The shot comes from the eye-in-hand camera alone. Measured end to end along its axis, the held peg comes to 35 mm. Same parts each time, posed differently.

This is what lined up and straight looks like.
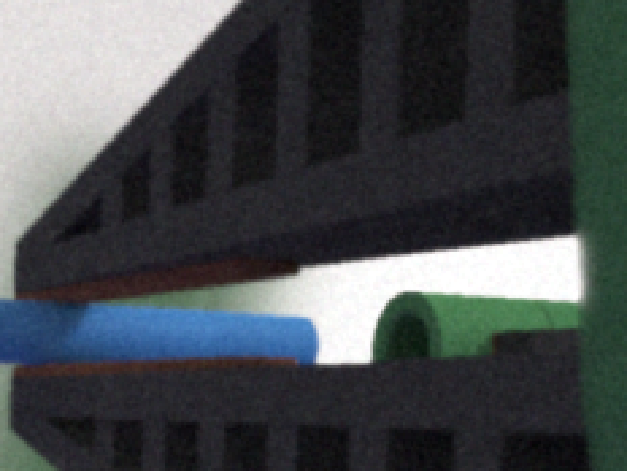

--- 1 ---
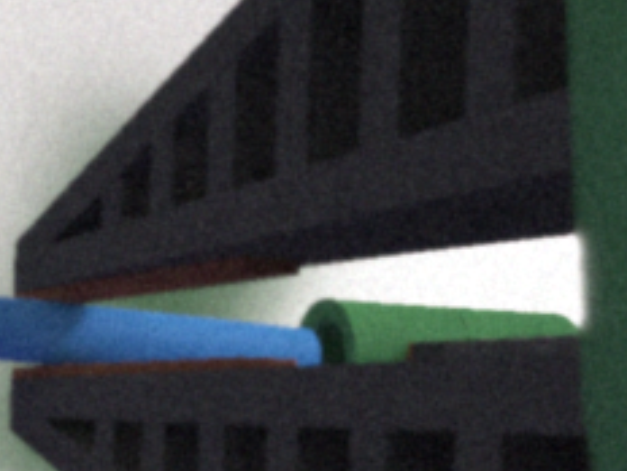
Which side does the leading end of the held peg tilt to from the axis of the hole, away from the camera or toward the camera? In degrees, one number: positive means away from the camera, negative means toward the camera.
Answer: 0

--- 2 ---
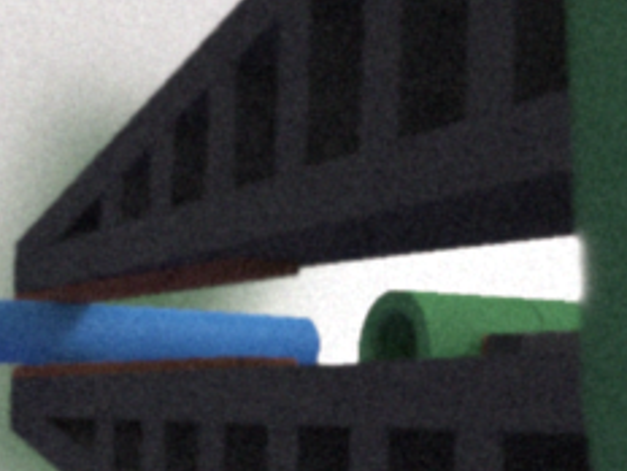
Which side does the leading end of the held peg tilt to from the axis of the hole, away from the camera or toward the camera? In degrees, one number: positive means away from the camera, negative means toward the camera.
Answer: -1

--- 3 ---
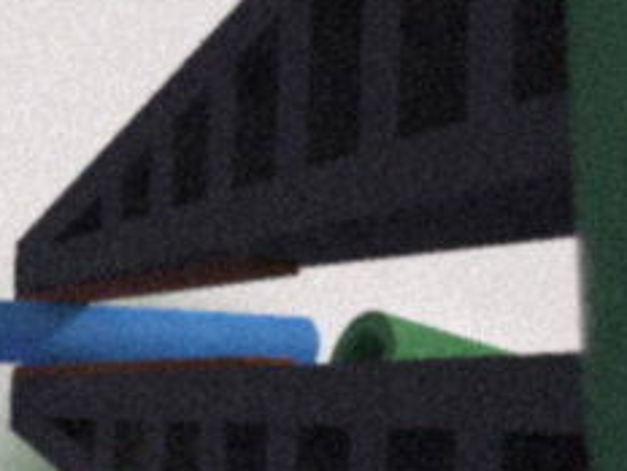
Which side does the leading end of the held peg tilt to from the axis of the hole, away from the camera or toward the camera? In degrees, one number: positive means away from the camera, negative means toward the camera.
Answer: 2
